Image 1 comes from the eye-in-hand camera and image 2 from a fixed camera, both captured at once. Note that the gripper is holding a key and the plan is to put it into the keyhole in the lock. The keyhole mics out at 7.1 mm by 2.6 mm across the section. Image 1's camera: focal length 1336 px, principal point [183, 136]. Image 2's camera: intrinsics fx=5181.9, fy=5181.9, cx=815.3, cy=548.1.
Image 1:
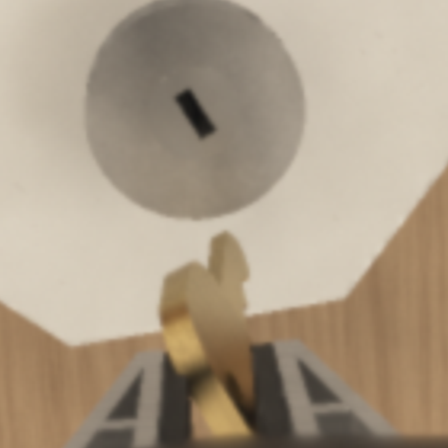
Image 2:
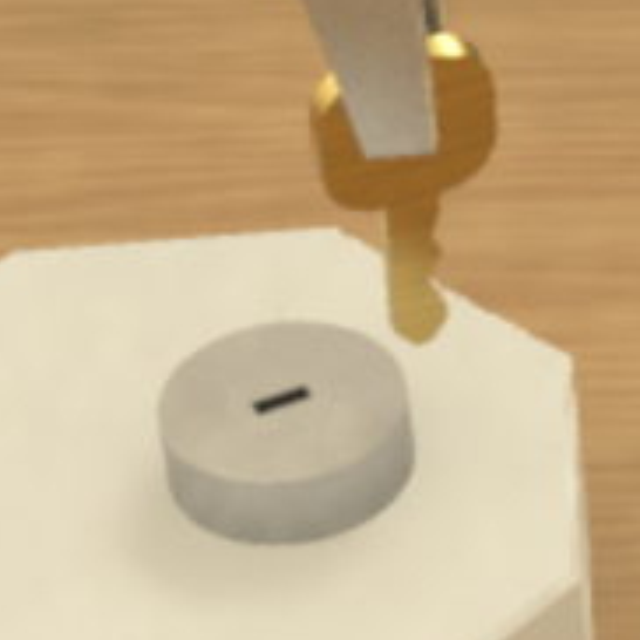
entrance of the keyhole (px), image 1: [195, 113]
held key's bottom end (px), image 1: [231, 247]
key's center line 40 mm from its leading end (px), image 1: [220, 388]
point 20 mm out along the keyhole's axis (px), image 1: [203, 149]
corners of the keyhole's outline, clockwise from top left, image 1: [173, 97], [189, 87], [217, 130], [201, 140]
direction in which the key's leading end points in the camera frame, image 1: [0.06, -0.29, 0.96]
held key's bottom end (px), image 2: [420, 337]
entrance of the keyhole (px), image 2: [281, 400]
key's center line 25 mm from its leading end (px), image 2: [408, 185]
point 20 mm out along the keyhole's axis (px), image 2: [261, 269]
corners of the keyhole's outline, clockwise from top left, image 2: [250, 403], [305, 385], [313, 397], [258, 415]
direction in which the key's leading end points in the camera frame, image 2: [0.00, 0.67, 0.74]
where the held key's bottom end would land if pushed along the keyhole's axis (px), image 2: [426, 380]
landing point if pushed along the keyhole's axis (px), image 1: [228, 232]

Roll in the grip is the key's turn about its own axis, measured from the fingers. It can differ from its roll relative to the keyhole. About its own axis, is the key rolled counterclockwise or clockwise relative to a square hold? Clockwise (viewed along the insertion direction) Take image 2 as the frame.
counterclockwise

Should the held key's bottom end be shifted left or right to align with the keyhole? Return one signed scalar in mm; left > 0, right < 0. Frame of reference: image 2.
17.3

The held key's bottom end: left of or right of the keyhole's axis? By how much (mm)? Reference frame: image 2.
right, 17.3 mm

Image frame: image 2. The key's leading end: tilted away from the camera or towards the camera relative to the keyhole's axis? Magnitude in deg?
away, 6 deg

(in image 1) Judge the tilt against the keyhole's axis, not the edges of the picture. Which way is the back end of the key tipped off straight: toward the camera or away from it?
The back end is tipped away from the camera.

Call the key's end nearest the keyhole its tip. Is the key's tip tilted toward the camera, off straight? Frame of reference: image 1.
Yes.
